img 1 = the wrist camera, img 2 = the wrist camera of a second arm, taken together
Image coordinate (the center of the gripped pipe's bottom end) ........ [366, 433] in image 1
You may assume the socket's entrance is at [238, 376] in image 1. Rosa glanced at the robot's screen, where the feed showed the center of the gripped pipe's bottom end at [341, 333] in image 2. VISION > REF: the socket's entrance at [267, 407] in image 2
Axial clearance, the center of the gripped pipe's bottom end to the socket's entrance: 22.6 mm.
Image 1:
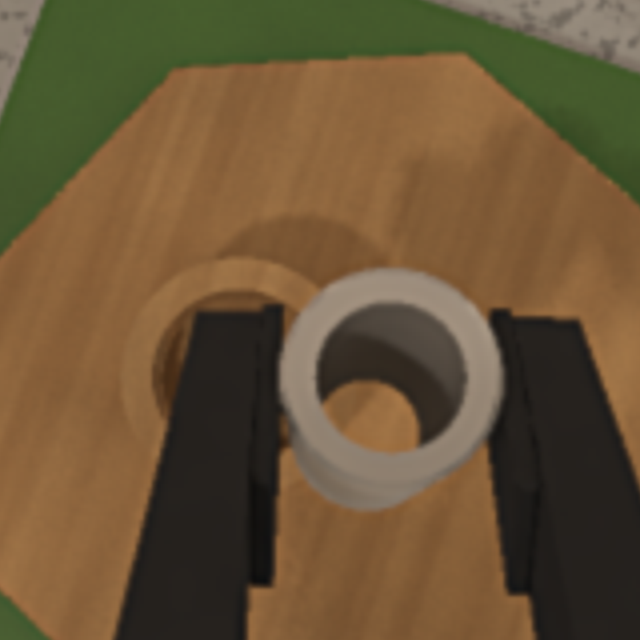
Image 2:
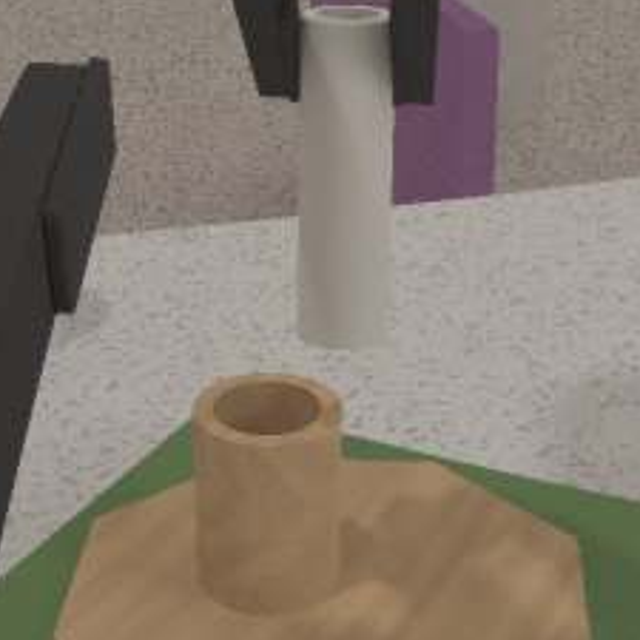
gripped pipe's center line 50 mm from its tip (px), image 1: [383, 394]
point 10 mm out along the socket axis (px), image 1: [235, 374]
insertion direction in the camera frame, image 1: [0.04, 0.12, 0.99]
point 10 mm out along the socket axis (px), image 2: [267, 366]
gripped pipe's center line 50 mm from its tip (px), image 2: [346, 92]
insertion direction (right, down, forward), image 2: [0.00, 0.97, 0.24]
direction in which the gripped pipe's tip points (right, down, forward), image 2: [-0.01, 0.99, 0.16]
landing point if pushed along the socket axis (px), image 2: [340, 429]
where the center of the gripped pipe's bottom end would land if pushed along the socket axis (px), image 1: [361, 430]

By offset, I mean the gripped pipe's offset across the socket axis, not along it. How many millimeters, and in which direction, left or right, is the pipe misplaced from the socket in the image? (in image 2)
15.3 mm, right

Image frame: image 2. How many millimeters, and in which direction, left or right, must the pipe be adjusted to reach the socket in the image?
15.3 mm, left

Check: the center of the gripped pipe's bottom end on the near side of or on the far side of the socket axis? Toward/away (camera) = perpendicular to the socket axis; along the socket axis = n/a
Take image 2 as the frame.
near side

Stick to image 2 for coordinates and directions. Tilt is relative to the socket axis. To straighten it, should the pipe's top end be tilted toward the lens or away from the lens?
Toward the lens, 5 degrees.

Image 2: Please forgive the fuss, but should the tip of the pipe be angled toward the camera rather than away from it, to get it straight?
No
